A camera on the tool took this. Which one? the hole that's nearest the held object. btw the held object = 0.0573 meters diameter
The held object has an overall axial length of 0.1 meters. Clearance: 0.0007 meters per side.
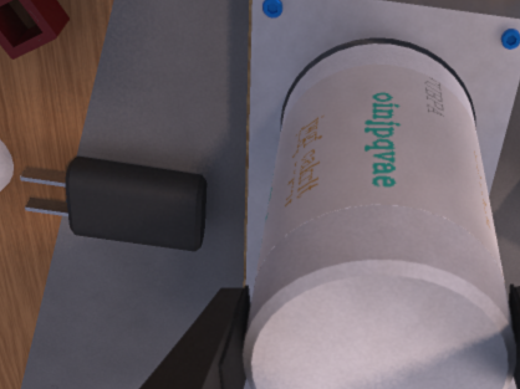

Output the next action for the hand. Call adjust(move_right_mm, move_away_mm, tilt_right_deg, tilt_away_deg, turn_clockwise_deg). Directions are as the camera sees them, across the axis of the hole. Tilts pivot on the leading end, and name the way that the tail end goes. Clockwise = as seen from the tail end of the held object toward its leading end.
adjust(-0.1, 0.0, 0, 0, 0)
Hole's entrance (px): [378, 133]
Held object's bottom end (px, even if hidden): [378, 133]
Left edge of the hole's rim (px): [280, 133]
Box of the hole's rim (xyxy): [280, 37, 475, 213]
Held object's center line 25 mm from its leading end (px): [378, 178]
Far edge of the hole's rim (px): [379, 213]
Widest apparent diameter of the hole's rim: 195 px
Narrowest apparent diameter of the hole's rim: 175 px
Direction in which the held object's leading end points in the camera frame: [-0.02, -0.68, 0.73]
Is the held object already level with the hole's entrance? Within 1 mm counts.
Yes
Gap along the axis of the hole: 0.2 mm
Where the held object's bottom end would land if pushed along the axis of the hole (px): [378, 133]
